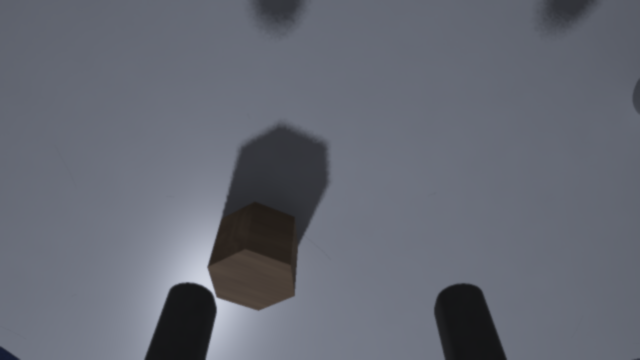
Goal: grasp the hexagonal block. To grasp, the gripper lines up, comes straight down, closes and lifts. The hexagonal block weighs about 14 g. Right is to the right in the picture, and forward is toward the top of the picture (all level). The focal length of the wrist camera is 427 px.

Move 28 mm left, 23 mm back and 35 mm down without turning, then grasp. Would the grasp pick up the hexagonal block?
Yes.
